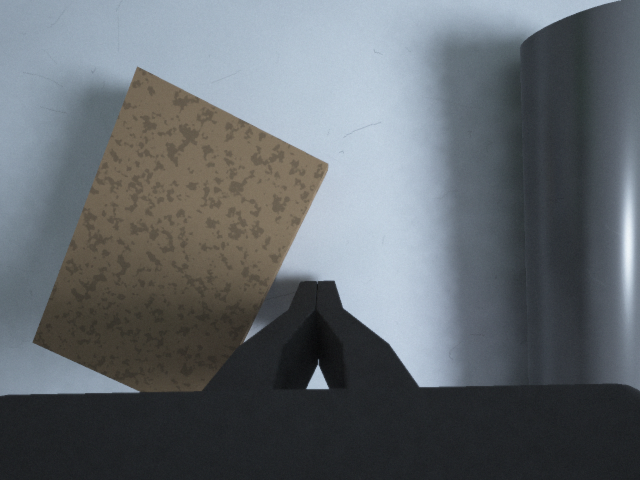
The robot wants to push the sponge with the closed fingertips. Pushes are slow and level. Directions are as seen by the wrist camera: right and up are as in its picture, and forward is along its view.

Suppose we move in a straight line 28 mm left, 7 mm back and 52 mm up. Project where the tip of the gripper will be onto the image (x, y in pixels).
(240, 166)

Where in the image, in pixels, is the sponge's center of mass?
(190, 250)

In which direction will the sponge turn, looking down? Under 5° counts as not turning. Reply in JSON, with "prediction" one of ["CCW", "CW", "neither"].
{"prediction": "CCW"}

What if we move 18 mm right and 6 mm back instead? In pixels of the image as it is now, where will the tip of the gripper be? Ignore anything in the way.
(368, 309)

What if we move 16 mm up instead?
(318, 263)

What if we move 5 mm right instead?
(331, 306)

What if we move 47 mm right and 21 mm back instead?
(467, 320)
